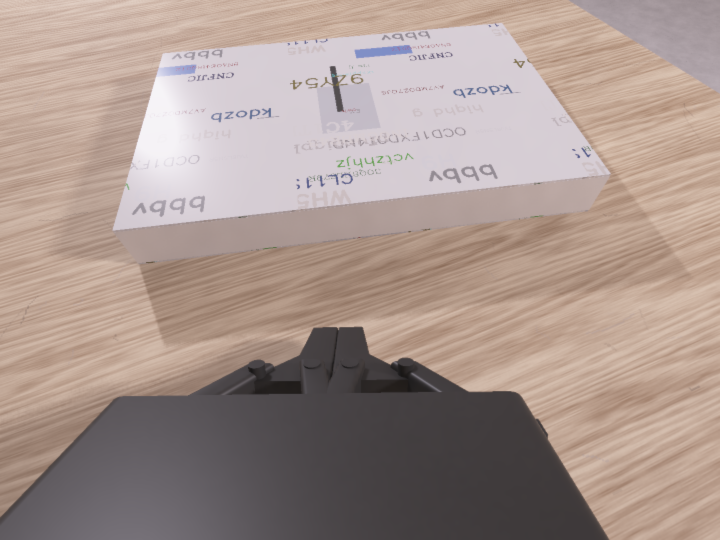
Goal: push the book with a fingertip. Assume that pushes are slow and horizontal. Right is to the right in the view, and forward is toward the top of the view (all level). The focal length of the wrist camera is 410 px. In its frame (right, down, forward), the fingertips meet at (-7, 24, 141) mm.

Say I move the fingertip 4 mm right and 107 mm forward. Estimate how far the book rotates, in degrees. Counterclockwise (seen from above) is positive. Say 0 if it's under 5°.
0
